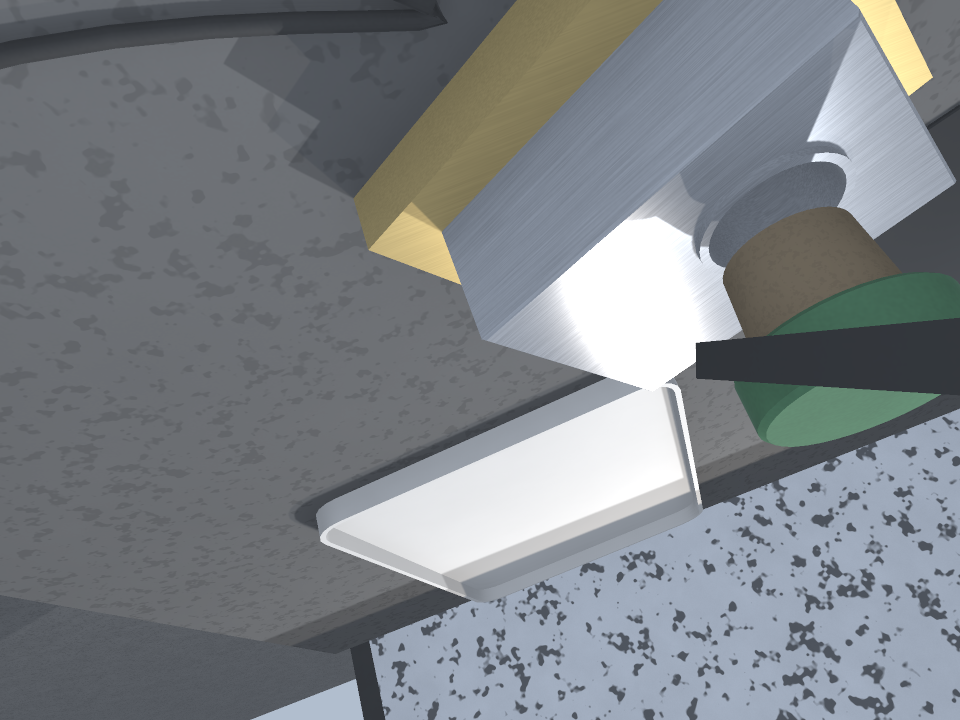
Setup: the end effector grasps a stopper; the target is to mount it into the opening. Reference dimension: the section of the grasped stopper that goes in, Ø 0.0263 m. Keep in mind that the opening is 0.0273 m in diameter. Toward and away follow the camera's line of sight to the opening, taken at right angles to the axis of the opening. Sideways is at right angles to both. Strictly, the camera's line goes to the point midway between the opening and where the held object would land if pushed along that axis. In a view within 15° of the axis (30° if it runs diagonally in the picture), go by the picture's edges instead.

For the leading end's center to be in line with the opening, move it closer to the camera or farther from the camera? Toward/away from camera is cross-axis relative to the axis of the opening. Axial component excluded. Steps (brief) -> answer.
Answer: Leading end at (787, 254), opening at (776, 219)
Gap along the axis ≈ 9.1 mm
Pushed straight in, it lands at (761, 219)
Its miss has a component of 7.8 px closer to the camera
Scale that way ≈ 2.66 px/mm
Offset = 7.8 / 2.66 = 2.9 mm
=> Farther
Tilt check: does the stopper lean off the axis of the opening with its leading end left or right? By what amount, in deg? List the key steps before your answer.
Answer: Leading end at (787, 254)
30 mm back along its center line: (873, 396)
If it were straight, that would be at (886, 391)
The difference has a component of 13.3 px left
At about 6.93 px/mm, that's 13.3 / 6.93 = 1.9 mm
Its rear end leans asin(1.9 / 30) = 4° that way, so its leading end points right
=> 4 deg right
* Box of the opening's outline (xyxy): [709, 161, 846, 268]
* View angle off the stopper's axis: 62 deg
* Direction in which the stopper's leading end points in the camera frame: [-0.24, -0.83, 0.50]
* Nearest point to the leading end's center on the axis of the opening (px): (801, 253)
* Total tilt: 4 deg
